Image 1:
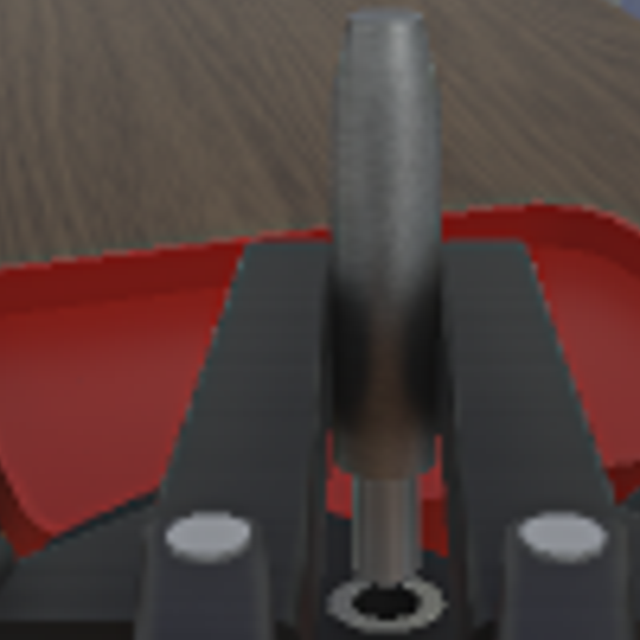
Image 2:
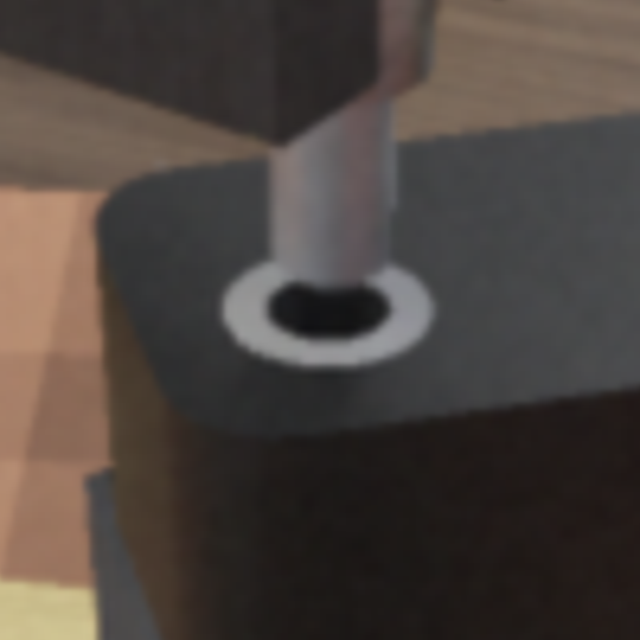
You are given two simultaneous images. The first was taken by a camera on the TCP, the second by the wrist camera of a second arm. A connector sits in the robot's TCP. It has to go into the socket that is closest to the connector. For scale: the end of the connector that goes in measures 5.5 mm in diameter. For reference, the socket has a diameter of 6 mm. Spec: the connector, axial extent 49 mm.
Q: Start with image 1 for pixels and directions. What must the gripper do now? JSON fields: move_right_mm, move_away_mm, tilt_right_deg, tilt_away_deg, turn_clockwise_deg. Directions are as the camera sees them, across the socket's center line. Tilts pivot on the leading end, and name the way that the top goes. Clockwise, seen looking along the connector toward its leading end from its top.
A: {"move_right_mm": 0.1, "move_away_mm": -0.2, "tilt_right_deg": 0, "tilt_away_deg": -1, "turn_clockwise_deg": 0}
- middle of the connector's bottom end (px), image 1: (385, 578)
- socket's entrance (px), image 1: (386, 602)
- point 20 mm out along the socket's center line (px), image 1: (386, 383)
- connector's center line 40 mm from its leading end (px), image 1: (385, 123)
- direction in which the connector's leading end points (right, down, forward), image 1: [0.00, 0.98, 0.20]
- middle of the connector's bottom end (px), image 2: (331, 268)
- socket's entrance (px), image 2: (328, 309)
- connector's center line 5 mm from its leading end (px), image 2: (331, 174)
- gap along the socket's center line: 2.2 mm
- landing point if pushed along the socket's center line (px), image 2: (332, 309)
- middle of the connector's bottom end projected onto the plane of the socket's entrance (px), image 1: (385, 601)

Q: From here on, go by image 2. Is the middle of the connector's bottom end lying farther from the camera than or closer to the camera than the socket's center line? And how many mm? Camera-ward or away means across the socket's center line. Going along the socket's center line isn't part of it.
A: 0.0 mm
